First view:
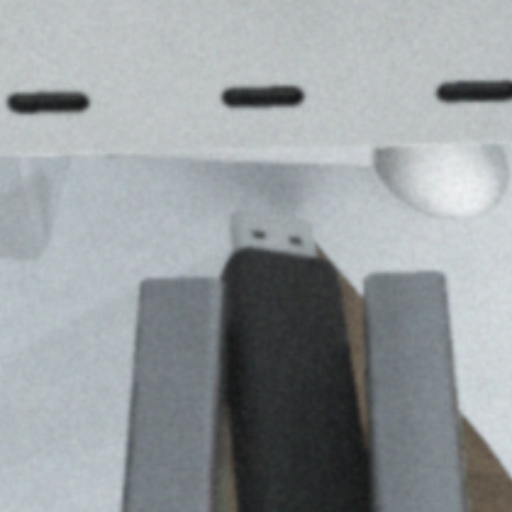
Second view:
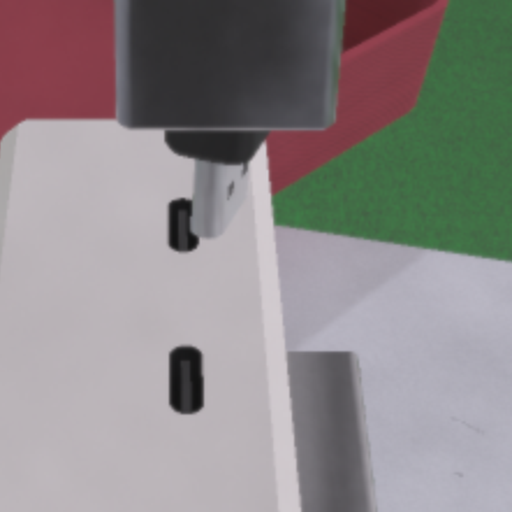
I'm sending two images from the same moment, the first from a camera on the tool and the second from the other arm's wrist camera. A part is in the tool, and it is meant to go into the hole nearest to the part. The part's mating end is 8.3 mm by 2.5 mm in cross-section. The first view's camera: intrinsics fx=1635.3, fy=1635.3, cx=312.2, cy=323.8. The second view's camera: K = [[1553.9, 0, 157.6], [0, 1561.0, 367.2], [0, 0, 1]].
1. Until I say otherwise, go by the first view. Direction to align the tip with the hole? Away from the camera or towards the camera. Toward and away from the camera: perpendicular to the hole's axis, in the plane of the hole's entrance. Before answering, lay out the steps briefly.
The first view: tip at (270, 222), hole at (262, 97)
The second view: tip at (219, 214), hole at (186, 379)
Let g be the gap along the axis, d the offset away from the first view's camera, and s the offset to the right in the first view
s ≈ 0.8 mm
In the first view it looks 11.8 mm out along the axis: 0.63 g + 0.78 d = 11.8
In the second view it looks 2.3 mm across the axis (right is positive): 1.0 d + 0.02 s = 2.3
Solving: g = 15.9 mm, d = 2.3 mm
Answer: towards

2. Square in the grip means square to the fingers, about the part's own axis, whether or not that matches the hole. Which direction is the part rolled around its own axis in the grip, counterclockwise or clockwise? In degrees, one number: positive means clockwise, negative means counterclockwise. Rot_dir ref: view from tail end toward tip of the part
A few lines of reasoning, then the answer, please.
Across its tip, its midline runs from (229, 215) to (310, 228)
Square in the fingers, that would run from (227, 225) to (312, 218)
So it's rolled about 20° clockwise
Answer: +20

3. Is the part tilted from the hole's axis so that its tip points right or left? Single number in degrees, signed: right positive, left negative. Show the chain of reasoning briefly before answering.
Tip at (270, 222)
30 mm back along its center line: (302, 474)
If it were straight, that would be at (268, 469)
The difference has a component of 33.3 px right
At about 12.0 px/mm, that's 33.3 / 12.0 = 2.8 mm
Its tail end leans asin(2.8 / 30) = 5° that way, so its tip points left
Answer: -5

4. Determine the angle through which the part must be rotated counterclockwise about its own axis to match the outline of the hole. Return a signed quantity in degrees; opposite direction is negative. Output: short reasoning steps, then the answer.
Across its tip, its midline runs from (229, 215) to (310, 228)
Matched to the hole, that would run from (227, 225) to (312, 218)
So it's rolled about 20° clockwise
Answer: +20

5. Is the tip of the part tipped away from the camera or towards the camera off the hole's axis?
towards

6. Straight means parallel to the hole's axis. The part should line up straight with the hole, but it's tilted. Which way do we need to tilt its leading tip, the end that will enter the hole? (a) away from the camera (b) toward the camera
a

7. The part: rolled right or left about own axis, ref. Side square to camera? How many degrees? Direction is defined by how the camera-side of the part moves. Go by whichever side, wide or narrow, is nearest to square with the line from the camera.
right, 23°
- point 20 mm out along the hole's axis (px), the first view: (261, 233)
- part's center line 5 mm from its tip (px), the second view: (223, 155)
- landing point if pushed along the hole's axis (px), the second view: (214, 373)
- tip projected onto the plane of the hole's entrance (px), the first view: (270, 115)
